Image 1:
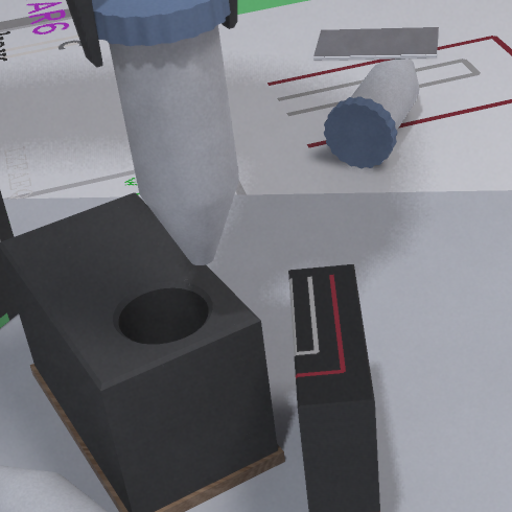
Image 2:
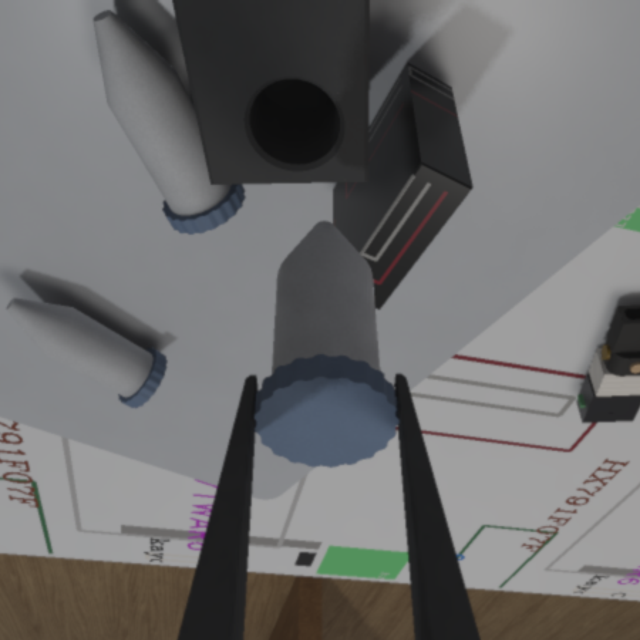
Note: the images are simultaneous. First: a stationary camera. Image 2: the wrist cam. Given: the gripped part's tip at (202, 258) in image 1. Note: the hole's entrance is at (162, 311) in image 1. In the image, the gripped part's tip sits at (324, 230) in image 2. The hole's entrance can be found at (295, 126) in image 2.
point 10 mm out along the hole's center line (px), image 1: (157, 284)
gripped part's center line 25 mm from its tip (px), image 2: (325, 285)
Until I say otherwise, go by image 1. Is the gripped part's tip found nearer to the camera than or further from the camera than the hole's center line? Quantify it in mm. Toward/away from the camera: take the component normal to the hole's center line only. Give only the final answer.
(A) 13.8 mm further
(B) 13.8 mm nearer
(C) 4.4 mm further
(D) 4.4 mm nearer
B
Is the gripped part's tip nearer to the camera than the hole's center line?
yes
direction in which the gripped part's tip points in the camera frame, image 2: [-0.05, -0.78, 0.62]
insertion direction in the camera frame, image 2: [-0.04, -0.81, 0.59]
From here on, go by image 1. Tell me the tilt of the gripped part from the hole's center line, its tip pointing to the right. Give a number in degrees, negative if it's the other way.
0
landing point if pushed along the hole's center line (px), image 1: (214, 331)
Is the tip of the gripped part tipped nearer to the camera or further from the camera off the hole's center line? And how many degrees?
2° nearer
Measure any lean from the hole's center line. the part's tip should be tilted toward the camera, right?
no
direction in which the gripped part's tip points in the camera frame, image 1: [0.10, 0.82, 0.57]
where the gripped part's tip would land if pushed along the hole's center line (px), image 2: (324, 178)
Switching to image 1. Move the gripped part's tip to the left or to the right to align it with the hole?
left
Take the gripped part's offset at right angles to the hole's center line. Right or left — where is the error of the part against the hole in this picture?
Right
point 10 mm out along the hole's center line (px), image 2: (294, 145)
